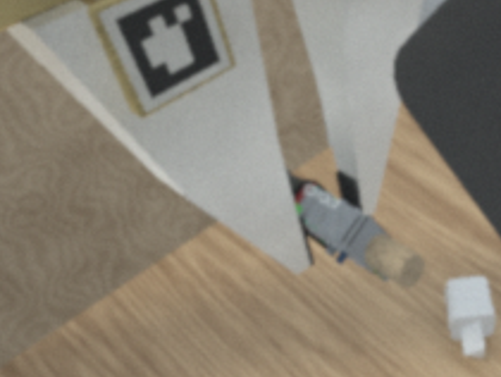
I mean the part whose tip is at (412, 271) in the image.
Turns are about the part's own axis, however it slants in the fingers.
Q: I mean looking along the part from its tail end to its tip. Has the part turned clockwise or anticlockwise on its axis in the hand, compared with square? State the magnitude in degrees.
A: clockwise, 24°

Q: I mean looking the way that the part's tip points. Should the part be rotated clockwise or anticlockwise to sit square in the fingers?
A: anticlockwise

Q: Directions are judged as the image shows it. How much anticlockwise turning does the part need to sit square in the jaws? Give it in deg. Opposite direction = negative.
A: -24

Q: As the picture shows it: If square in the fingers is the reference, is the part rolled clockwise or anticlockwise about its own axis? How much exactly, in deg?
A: anticlockwise, 24°
